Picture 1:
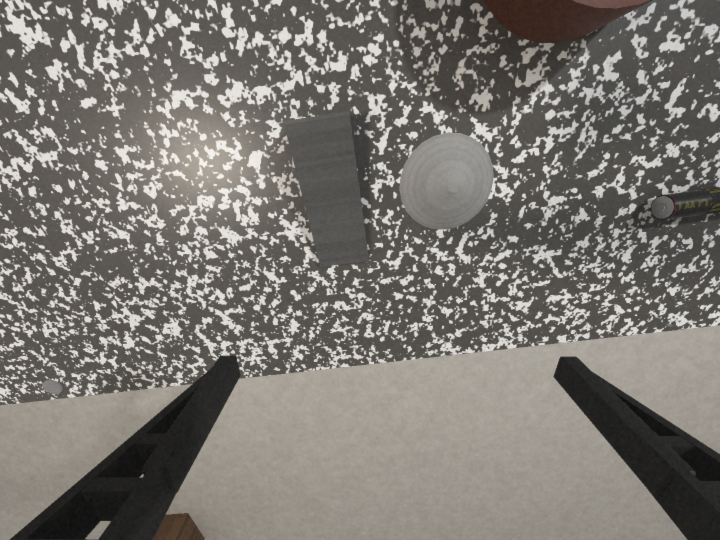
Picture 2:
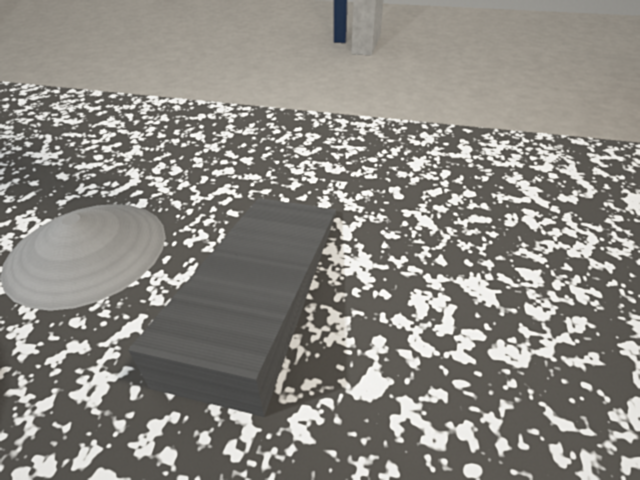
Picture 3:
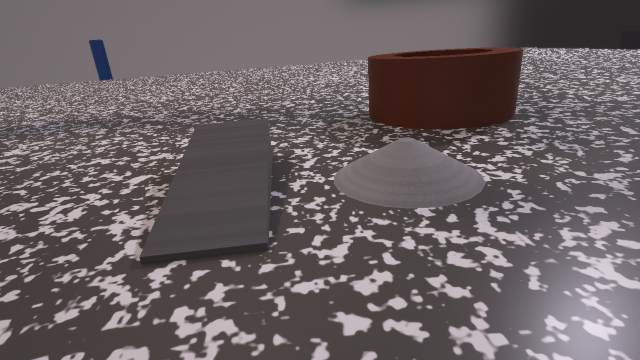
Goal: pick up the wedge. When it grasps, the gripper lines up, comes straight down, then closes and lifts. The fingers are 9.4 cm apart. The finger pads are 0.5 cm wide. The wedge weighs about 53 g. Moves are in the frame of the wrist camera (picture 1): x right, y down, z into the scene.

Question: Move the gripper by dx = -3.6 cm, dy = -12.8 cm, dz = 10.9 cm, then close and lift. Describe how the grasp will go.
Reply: It's held firmly, and lifts cleanly.

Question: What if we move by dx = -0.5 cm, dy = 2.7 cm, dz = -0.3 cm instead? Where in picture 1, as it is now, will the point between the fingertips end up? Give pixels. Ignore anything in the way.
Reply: [380, 464]

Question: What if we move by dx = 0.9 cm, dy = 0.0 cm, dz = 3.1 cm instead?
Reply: [409, 340]
